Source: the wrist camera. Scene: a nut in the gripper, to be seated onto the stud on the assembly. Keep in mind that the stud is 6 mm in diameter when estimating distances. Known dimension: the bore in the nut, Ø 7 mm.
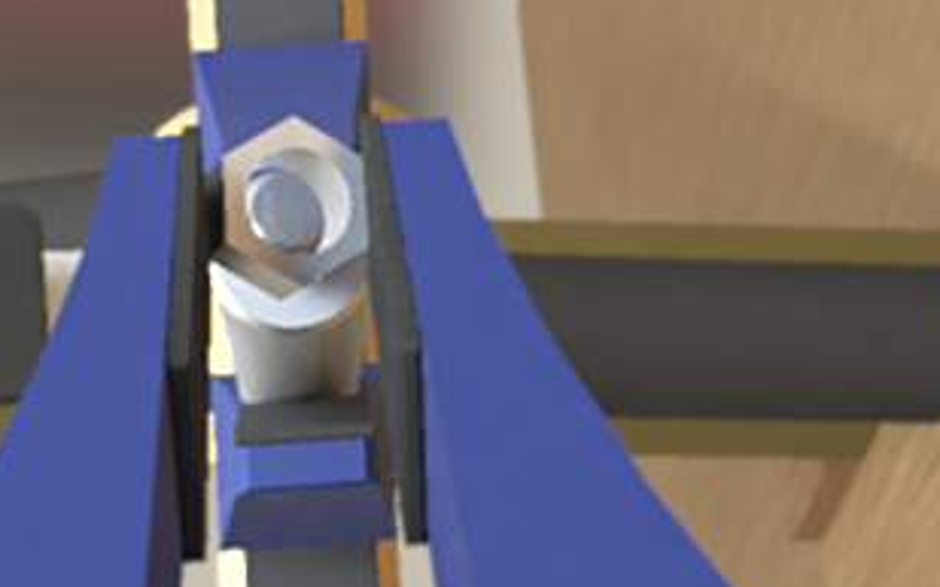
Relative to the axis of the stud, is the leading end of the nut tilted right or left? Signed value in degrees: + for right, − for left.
-18
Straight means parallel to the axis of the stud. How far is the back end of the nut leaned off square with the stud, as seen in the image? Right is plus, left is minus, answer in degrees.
18°
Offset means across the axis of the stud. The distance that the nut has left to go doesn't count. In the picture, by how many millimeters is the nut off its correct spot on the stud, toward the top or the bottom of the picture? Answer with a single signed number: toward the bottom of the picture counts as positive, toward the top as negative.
+3.4 mm
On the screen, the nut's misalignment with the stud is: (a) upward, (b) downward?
(b) downward
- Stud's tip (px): (290, 208)
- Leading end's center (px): (274, 219)
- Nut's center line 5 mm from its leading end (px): (298, 200)
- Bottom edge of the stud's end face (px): (289, 248)
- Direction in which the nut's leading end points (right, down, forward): [-0.36, 0.32, 0.88]
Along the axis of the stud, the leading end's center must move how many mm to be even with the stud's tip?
Hard to tell when looking along the axis: roughly 2 to 17 mm. A look from the side would help.
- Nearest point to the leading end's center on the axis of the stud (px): (288, 169)
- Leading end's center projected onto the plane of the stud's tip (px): (277, 254)
